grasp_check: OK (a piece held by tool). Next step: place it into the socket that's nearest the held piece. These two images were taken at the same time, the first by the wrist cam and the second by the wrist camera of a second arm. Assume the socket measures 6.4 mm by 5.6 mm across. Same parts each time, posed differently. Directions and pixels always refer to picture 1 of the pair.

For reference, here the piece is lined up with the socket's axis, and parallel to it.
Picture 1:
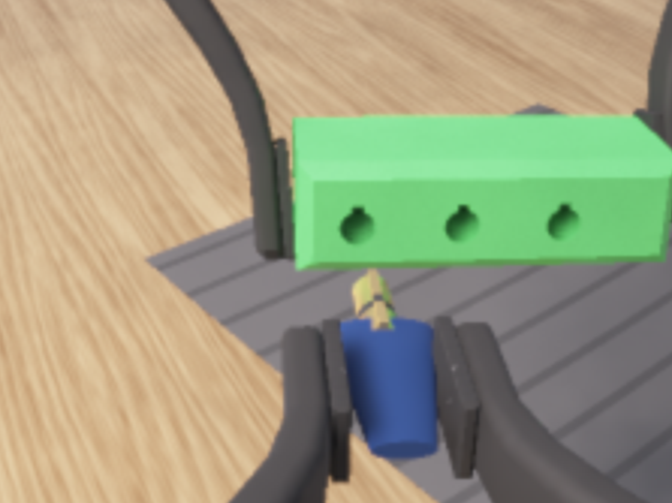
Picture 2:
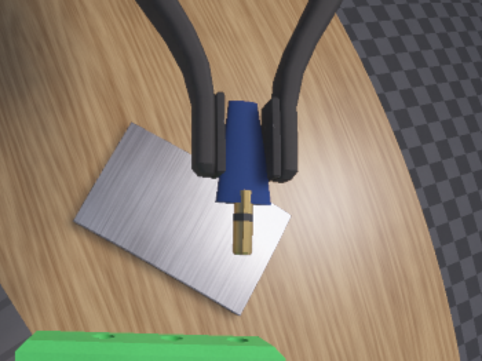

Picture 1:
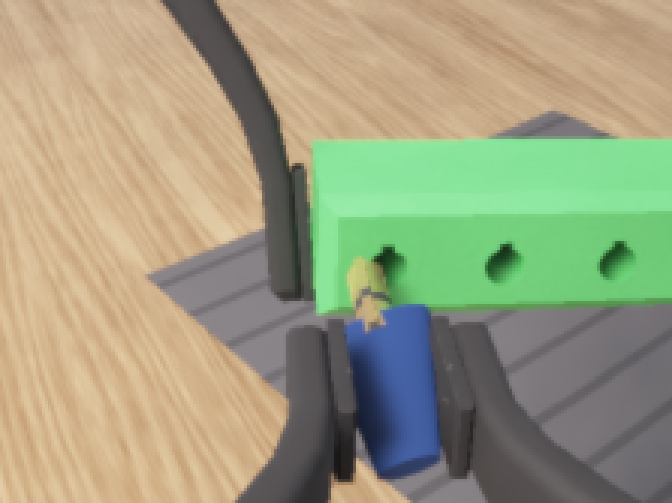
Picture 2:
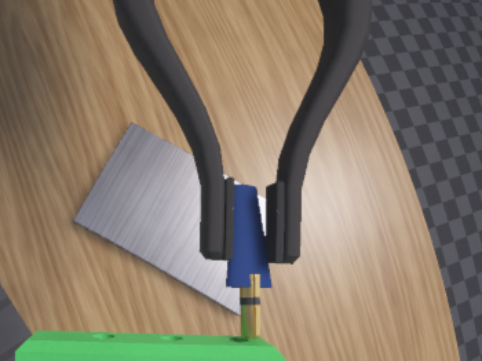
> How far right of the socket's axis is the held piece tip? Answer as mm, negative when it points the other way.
-3
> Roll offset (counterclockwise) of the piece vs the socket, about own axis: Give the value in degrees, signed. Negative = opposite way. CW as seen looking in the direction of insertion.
22

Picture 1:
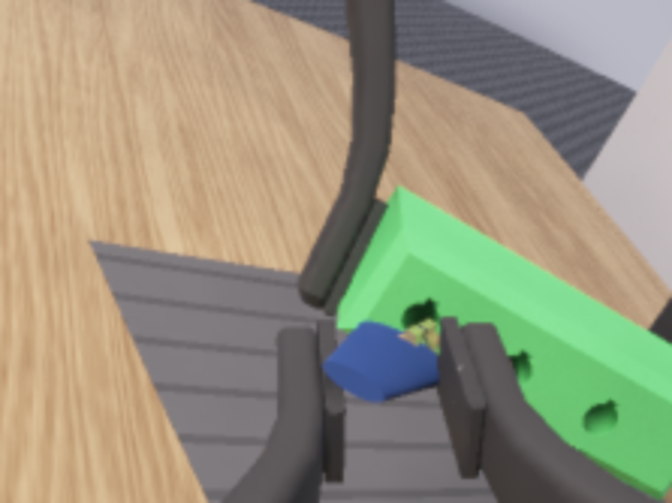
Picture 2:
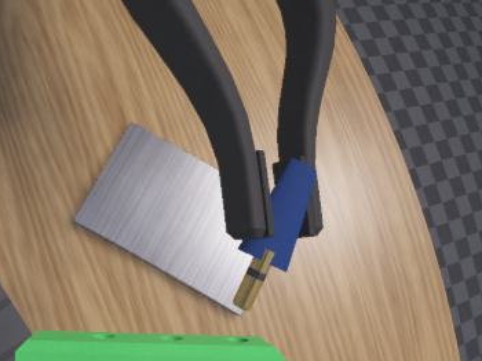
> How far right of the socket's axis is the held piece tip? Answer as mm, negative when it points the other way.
0
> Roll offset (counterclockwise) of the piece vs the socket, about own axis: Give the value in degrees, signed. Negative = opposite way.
4

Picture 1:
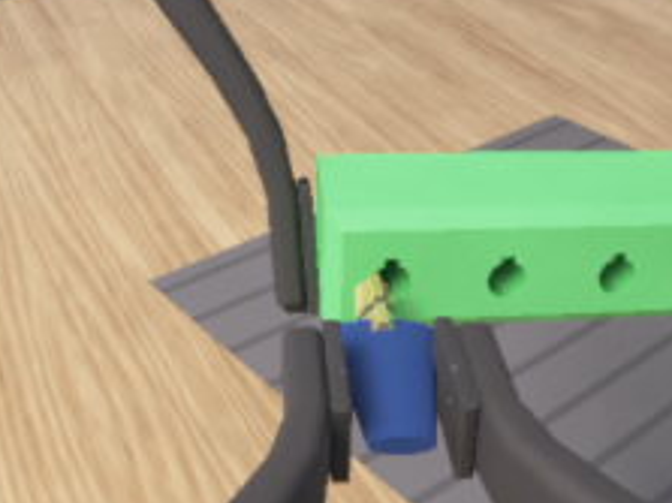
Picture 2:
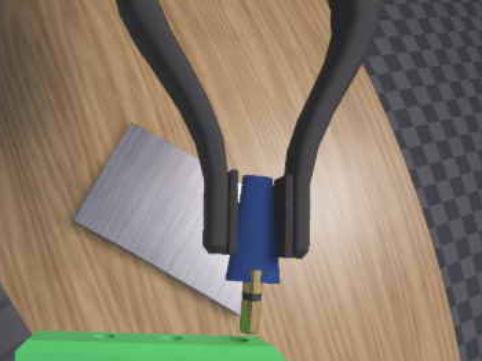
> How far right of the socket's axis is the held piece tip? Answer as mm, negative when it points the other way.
-3
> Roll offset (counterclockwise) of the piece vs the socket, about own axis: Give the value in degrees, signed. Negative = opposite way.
0

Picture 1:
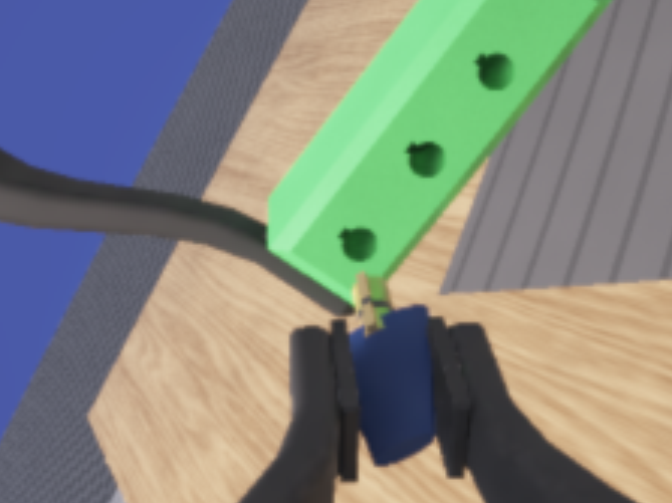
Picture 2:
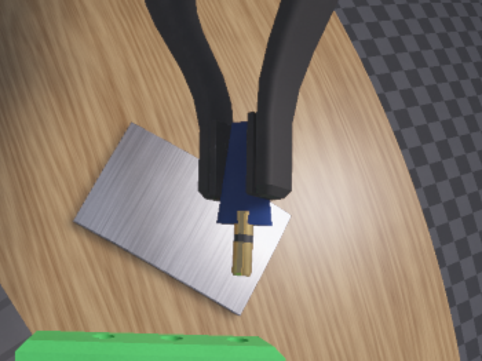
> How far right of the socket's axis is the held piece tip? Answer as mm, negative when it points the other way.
0
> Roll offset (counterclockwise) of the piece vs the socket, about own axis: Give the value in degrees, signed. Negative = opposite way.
-24
